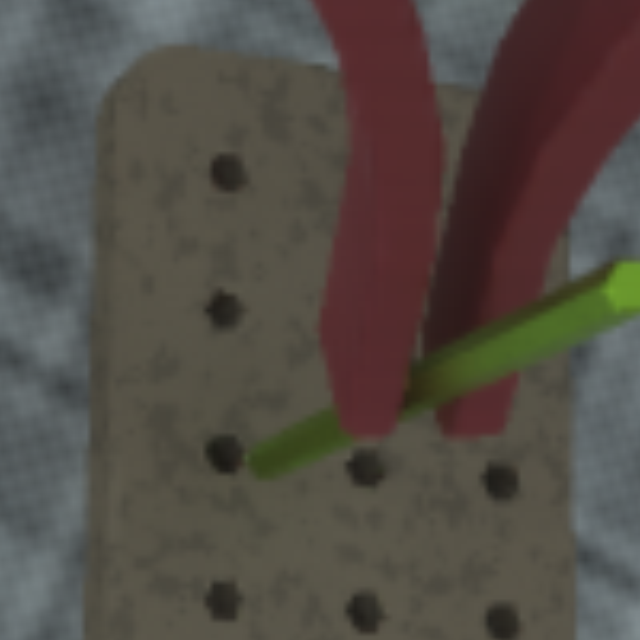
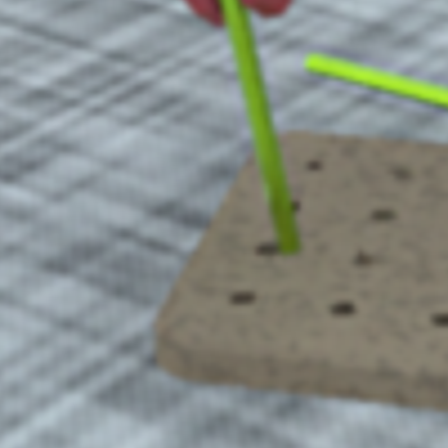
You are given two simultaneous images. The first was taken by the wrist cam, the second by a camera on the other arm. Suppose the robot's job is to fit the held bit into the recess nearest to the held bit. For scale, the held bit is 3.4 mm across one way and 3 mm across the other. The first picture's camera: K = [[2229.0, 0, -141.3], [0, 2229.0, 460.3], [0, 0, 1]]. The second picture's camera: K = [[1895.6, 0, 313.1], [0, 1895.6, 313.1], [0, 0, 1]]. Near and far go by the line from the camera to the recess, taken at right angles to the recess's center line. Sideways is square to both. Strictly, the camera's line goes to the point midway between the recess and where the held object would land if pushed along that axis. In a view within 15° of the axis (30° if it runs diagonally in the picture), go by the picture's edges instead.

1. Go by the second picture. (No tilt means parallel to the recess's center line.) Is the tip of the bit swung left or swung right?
It's swung right.
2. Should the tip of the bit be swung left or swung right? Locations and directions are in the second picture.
It should be swung left.
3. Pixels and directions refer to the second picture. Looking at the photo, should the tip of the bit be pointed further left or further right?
It should be pointed further left.
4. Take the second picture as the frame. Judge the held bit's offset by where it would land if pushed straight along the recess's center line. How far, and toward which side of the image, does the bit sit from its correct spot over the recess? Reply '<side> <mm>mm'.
right 3mm
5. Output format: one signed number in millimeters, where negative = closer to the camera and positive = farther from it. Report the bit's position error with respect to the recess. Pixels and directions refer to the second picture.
-1
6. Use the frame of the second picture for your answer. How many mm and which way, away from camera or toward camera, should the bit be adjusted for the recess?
1 mm away from the camera.
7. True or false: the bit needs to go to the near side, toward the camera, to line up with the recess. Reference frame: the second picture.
False
